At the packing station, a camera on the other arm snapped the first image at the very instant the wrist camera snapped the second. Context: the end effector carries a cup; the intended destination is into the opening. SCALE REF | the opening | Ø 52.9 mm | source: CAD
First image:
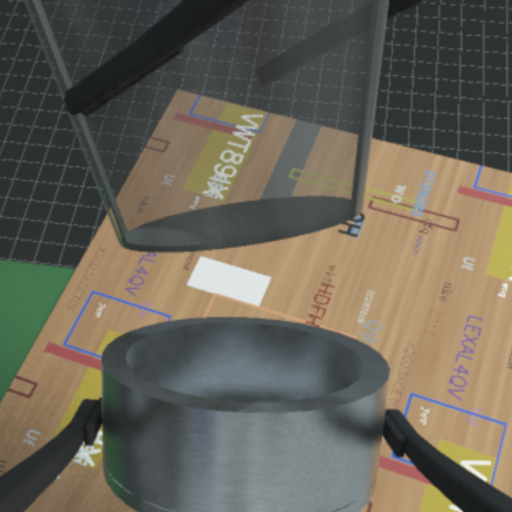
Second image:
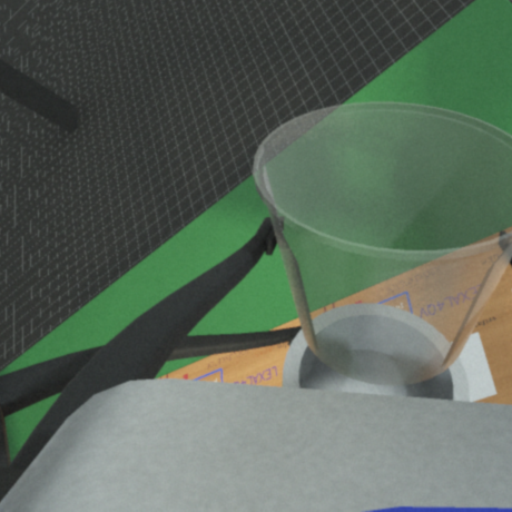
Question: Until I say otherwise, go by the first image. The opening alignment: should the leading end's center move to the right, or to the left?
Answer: Right
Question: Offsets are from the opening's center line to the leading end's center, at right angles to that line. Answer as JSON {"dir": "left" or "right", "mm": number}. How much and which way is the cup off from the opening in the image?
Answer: {"dir": "left", "mm": 2.5}
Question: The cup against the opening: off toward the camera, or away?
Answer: toward the camera
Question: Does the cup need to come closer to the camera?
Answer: No.
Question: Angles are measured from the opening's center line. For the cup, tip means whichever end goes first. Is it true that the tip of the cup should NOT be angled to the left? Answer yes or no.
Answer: no
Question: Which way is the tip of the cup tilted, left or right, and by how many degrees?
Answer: Right, 10 degrees
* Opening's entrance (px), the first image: (244, 356)
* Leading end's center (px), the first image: (239, 223)
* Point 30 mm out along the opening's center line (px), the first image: (251, 222)
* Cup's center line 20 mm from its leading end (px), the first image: (226, 124)
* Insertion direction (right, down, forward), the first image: [-0.02, 0.94, 0.34]
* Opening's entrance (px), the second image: (376, 377)
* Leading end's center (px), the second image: (383, 320)
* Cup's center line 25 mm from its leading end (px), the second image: (389, 256)
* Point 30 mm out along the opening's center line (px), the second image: (391, 325)
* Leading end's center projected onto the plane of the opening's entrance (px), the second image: (369, 373)
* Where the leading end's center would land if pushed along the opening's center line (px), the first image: (232, 358)
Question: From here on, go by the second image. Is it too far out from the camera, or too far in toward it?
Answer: Too far out from the camera, 1.1 mm.
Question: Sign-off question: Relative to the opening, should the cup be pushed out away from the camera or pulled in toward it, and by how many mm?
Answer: In toward the camera, 1.1 mm
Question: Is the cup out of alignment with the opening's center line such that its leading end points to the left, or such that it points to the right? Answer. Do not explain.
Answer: Right
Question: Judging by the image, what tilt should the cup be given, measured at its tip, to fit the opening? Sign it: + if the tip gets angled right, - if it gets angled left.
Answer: -6°
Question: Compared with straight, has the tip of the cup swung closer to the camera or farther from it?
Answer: closer
